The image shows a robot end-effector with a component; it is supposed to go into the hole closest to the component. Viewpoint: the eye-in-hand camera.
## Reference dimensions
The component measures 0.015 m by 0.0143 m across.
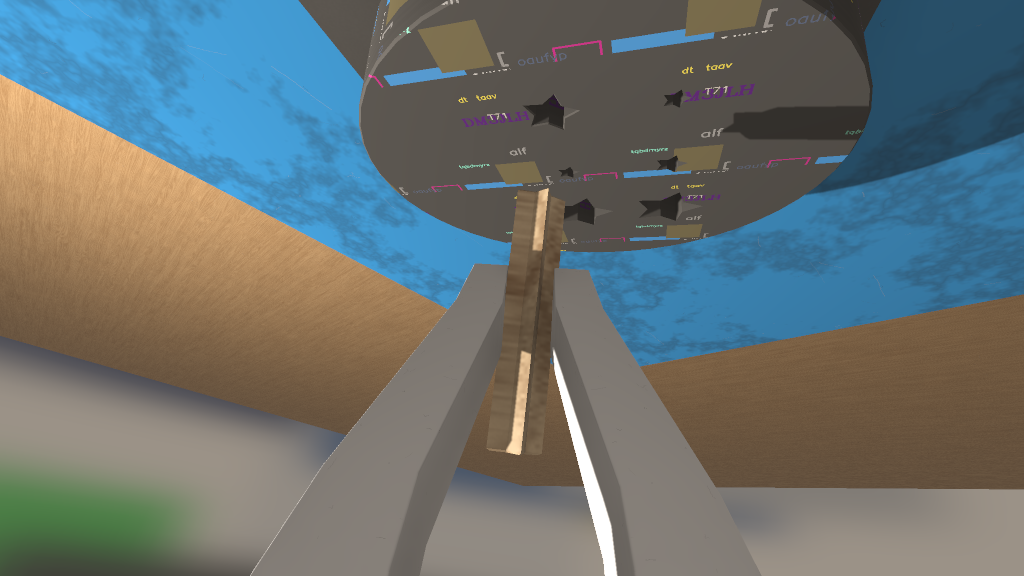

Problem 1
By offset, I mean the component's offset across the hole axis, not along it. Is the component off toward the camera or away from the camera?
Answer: away from the camera
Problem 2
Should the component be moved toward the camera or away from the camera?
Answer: toward the camera
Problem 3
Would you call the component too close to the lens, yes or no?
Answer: No
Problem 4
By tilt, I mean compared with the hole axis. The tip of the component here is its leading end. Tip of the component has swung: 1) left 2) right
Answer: 2
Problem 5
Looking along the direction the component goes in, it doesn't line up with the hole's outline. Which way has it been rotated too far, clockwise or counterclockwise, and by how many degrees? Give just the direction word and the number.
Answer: clockwise 14
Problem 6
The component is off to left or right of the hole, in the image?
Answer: Left
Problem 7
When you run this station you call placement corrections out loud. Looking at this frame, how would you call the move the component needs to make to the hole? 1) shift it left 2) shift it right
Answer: 2
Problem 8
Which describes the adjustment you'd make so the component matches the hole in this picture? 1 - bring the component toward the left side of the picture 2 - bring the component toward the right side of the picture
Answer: 2
